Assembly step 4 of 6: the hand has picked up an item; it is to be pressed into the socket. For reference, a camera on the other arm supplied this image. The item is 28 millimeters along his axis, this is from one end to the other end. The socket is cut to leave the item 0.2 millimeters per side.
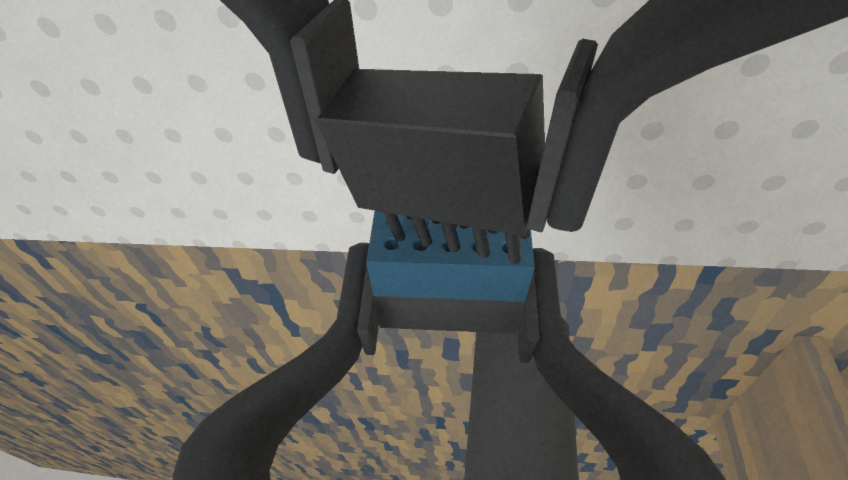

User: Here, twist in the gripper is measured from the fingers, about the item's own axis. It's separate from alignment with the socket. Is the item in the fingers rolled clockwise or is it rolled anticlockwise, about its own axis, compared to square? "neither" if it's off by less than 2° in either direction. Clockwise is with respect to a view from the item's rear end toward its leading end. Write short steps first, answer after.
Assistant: Across its leading end, its midline runs from (401, 225) to (525, 247)
Square in the fingers, that would run from (401, 224) to (525, 247)
So it's rolled about 0°
=> neither

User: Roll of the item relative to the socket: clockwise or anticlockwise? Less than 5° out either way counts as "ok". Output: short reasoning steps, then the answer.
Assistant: Across its leading end, its midline runs from (401, 225) to (525, 247)
Matched to the socket, that would run from (395, 241) to (527, 229)
So it's rolled about 19° clockwise
=> clockwise

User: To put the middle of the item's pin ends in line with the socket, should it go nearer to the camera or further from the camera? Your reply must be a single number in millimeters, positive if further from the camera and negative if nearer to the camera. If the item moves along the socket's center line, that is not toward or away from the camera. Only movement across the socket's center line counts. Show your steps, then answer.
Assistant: Leading end at (459, 235), socket at (450, 234)
Gap along the axis ≈ 3.4 mm
Pushed straight in, it lands at (459, 248)
Its miss has a component of 13.6 px nearer to the camera
Scale that way ≈ 4.5 px/mm
Offset = 13.6 / 4.5 = 3.0 mm
=> 3.0

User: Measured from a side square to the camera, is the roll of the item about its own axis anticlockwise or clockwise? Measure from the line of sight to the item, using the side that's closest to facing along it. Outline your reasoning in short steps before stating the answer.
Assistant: Across its leading end, its midline runs from (401, 225) to (525, 247)
Square to the camera, that would run from (395, 252) to (525, 218)
So it's rolled about 31° clockwise
=> clockwise

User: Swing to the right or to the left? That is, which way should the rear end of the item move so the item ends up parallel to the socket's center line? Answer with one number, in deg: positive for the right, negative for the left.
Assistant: 11

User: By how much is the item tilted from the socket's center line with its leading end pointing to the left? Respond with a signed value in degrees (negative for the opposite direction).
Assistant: -11

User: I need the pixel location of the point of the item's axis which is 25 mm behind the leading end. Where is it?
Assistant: (427, 113)

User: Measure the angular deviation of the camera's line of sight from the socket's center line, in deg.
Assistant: 39°

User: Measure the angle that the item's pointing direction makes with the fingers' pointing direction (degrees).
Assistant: 11°

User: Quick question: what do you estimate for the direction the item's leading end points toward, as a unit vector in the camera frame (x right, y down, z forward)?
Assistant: [0.23, 0.60, 0.77]

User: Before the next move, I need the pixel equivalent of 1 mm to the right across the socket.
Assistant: 5.7

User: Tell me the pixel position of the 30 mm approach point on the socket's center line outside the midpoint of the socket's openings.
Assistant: (455, 84)

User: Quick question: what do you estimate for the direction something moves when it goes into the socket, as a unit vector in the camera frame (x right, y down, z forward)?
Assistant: [0.04, 0.60, 0.80]

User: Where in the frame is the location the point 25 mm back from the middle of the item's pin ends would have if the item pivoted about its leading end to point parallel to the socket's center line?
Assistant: (466, 110)
